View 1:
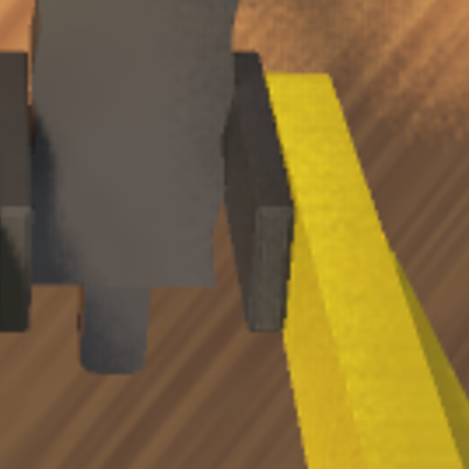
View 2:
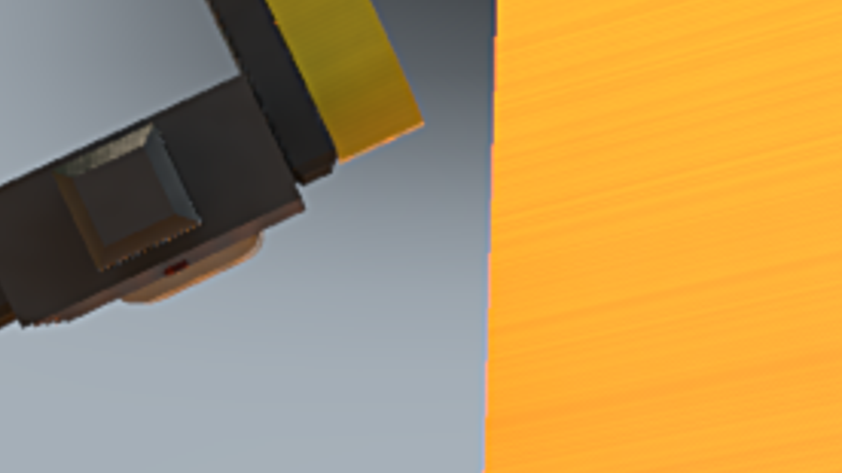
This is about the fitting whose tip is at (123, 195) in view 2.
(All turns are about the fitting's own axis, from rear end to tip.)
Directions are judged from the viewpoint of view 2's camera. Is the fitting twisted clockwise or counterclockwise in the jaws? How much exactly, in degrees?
0°
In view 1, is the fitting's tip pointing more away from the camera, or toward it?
Away
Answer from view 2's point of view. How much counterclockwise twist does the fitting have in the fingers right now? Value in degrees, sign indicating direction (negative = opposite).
0
